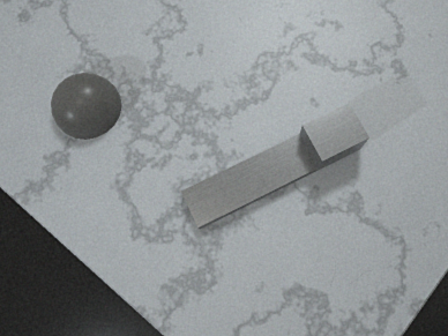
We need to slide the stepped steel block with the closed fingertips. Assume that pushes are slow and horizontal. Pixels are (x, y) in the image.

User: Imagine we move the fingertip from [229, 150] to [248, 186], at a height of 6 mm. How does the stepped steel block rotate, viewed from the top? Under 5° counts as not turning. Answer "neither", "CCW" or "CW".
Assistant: CCW
